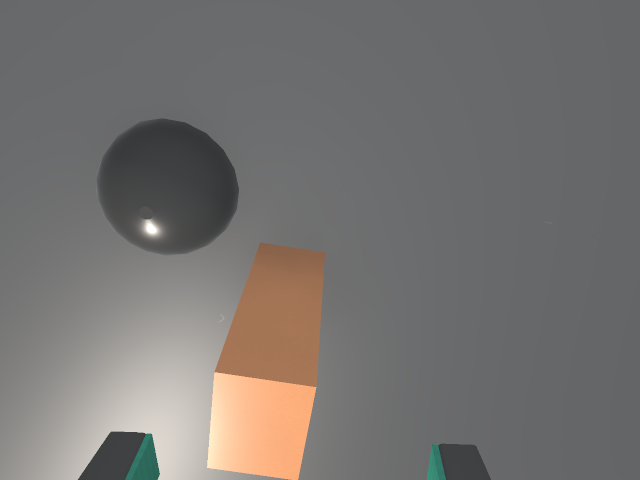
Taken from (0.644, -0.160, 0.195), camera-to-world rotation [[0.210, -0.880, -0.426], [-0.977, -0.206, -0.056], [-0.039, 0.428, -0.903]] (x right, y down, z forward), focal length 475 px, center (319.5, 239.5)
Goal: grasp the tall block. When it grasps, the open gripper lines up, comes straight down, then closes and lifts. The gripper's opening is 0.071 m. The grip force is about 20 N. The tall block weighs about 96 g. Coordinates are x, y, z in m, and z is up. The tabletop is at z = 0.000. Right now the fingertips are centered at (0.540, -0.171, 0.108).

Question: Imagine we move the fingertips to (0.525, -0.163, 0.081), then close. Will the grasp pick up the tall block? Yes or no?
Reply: Yes

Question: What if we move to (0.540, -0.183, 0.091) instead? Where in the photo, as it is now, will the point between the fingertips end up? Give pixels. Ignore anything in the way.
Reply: (337, 417)

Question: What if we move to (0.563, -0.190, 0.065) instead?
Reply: (373, 308)
